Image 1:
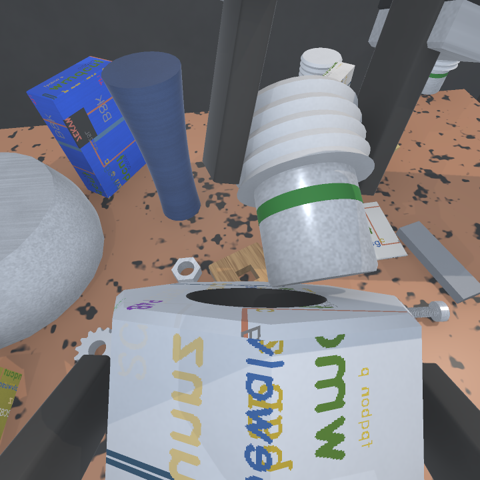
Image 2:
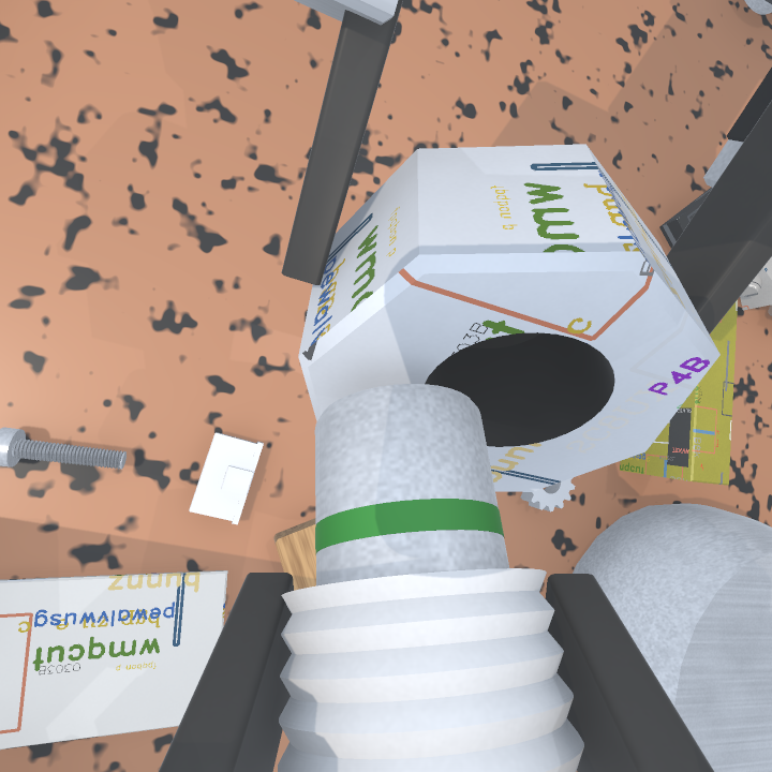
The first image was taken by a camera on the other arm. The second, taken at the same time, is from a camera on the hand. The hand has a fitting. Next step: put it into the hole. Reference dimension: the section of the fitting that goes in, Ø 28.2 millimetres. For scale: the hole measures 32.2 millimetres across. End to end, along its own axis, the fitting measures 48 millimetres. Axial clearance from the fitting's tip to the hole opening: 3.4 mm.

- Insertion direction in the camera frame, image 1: [-0.02, 1.00, -0.06]
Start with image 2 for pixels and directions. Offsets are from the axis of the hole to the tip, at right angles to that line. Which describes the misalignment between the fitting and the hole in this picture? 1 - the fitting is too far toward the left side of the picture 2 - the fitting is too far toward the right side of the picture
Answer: 1
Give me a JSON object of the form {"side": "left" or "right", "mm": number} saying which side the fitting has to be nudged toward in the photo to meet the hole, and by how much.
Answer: {"side": "right", "mm": 20.2}
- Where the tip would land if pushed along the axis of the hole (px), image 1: [322, 292]
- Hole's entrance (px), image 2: [514, 398]
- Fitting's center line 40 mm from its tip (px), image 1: [294, 143]
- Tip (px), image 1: [322, 279]
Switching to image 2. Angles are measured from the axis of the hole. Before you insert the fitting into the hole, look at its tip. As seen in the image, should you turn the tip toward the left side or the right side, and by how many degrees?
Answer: The right side, 4.6 degrees
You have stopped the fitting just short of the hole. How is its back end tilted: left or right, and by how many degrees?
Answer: Right, 4.6°
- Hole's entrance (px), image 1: [255, 295]
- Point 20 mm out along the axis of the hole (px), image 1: [257, 210]
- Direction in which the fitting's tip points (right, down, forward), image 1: [0.15, 0.97, -0.20]
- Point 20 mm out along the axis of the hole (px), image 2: [532, 508]
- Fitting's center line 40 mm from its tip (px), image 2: [424, 695]
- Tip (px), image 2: [397, 420]
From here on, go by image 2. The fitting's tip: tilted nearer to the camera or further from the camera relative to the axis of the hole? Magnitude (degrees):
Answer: Nearer, 11.8 degrees
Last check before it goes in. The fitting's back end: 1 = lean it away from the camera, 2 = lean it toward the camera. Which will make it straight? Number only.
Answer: 2
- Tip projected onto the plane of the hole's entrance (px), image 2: [397, 404]
